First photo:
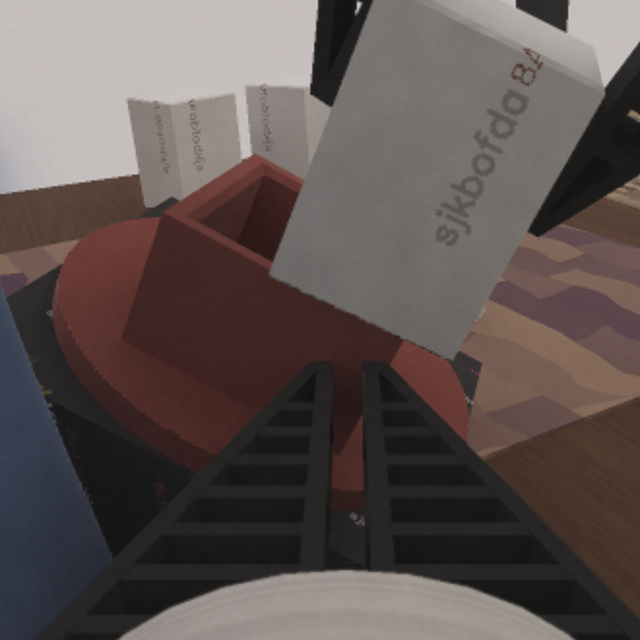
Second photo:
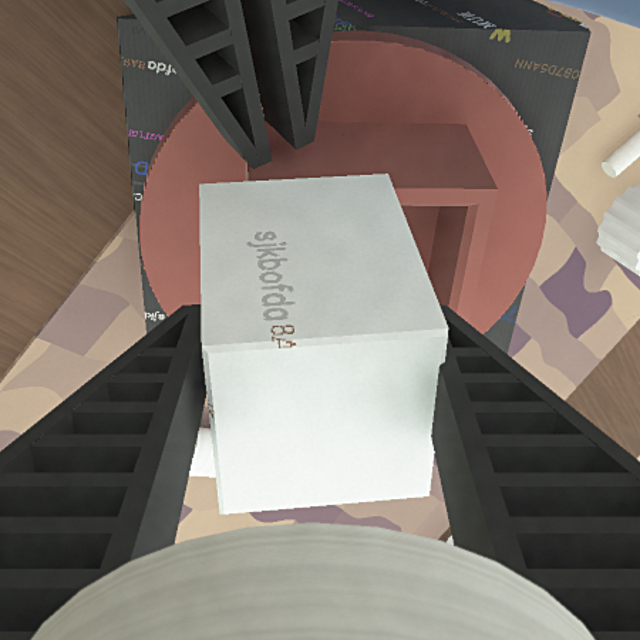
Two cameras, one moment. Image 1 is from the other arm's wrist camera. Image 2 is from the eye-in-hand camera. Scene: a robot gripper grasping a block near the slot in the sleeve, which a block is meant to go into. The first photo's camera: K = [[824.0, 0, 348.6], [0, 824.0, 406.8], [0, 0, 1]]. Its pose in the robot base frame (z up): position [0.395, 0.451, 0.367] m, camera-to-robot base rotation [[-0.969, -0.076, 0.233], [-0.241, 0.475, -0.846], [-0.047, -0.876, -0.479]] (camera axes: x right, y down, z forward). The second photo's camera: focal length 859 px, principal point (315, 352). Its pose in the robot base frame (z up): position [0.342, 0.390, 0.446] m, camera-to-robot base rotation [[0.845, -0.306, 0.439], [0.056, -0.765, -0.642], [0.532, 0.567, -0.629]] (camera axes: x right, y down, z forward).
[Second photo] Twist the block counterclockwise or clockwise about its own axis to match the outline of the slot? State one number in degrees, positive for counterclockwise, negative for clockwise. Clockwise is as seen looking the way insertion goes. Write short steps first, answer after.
Across its leading end, its midline runs from (211, 262) to (379, 252)
Matched to the slot, that would run from (210, 258) to (378, 256)
So it's rolled about 3° counterclockwise
Answer: -3

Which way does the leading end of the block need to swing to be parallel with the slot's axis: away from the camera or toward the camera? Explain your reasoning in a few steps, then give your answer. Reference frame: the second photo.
Leading end at (295, 257)
50 mm back along its center line: (320, 394)
If it were straight, that would be at (312, 401)
The difference has a component of 5.2 px toward the camera
At about 3.75 px/mm, that's 5.2 / 3.75 = 1.4 mm
Its rear end leans asin(1.4 / 50) = 2° that way, so its leading end points away from the camera
Answer: Toward

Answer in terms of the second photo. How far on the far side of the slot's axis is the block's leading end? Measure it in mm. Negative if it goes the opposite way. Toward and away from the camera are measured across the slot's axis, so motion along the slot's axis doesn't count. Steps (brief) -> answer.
The second photo: leading end at (295, 257), slot at (363, 290)
The first photo: leading end at (377, 280), slot at (320, 235)
Let g be the gap along the axis, d the offset away from the second photo's camera, and s the offset to the right in the second photo
s ≈ -15.0 mm
In the second photo it looks -11.1 mm out along the axis: 0.6 g + 0.8 d + 0.05 s = -11.1
In the first photo it looks -3.6 mm out along the axis: 0.92 g + 0.38 d - 0.03 s = -3.6
Solving: g = 1.4 mm, d = -14.0 mm
Answer: -14.0

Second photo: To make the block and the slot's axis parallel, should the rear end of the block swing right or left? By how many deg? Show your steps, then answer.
Leading end at (295, 257)
50 mm back along its center line: (320, 394)
If it were straight, that would be at (312, 401)
The difference has a component of 8.9 px right
At about 5.14 px/mm, that's 8.9 / 5.14 = 1.7 mm
Its rear end leans asin(1.7 / 50) = 2° that way, so its leading end points left
Answer: 2 deg left

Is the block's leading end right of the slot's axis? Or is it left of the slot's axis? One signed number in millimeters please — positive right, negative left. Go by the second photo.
-15.0

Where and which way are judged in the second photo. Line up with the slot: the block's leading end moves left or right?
Right
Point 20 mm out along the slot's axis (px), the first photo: (353, 161)
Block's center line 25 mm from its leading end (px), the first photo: (423, 184)
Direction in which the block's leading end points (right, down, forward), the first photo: [-0.37, 0.74, 0.56]
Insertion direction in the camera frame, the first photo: [-0.41, 0.74, 0.53]
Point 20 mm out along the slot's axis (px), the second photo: (374, 341)
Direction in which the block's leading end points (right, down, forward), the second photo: [-0.11, -0.62, 0.78]
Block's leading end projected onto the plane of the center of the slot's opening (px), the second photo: (295, 254)
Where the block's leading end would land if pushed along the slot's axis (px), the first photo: (374, 286)

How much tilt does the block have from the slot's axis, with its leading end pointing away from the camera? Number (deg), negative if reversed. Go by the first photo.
2

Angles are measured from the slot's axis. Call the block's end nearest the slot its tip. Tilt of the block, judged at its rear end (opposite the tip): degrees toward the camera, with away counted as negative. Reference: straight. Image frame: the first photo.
2°
